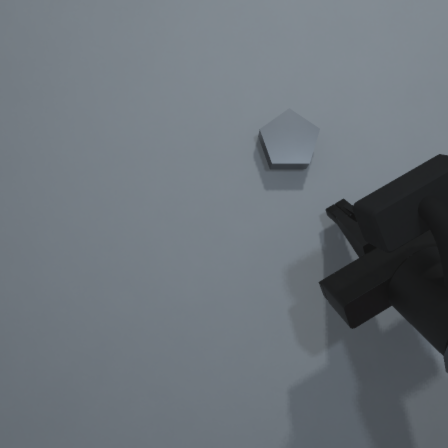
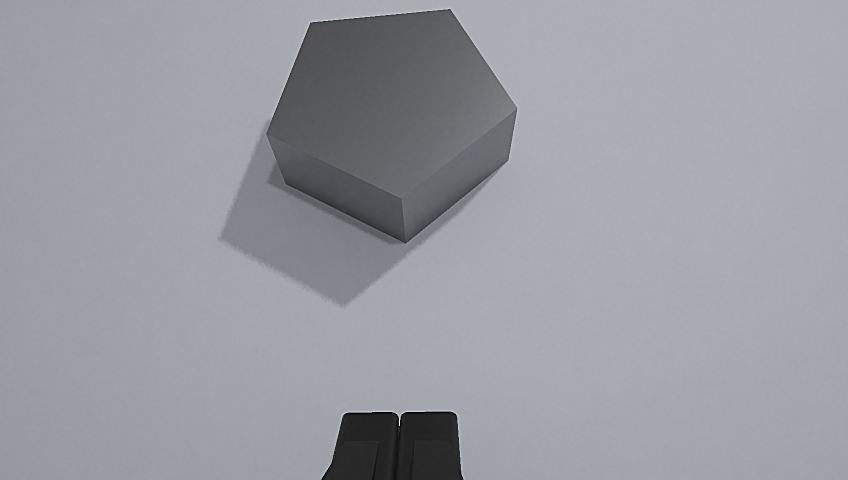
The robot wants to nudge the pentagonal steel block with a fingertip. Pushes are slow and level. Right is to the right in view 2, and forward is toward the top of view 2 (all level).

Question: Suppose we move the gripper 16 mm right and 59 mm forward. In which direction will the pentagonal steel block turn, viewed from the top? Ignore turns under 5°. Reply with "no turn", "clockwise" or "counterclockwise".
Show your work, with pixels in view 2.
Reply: The push goes from (400, 432) to (485, 129).
In view 2, it goes mostly up.
The center of mass is at (391, 117). Projected to the push's height, it's at (390, 104).
The push's line passes right of the center of mass.
Pushing up, right of the center of mass, turns it counterclockwise.
Answer: counterclockwise

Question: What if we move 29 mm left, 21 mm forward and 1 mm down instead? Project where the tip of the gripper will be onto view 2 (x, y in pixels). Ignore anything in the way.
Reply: (234, 313)
